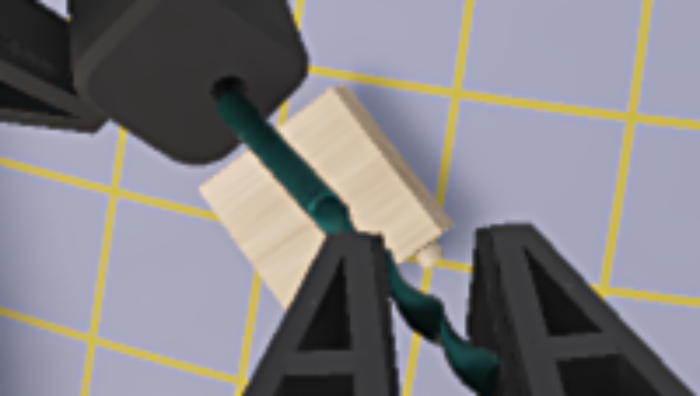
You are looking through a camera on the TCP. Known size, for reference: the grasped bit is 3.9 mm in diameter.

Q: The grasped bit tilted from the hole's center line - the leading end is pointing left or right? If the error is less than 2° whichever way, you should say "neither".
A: left
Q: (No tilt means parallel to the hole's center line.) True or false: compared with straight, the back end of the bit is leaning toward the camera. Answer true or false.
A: true
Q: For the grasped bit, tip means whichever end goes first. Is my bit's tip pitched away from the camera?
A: Yes.
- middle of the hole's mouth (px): (229, 91)
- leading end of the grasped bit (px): (231, 104)
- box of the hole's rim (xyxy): [210, 75, 247, 106]
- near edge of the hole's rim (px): (225, 76)
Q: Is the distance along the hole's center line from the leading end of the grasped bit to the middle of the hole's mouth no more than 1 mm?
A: yes
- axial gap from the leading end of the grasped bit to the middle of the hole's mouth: 0.0009 m
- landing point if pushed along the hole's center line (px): (230, 100)
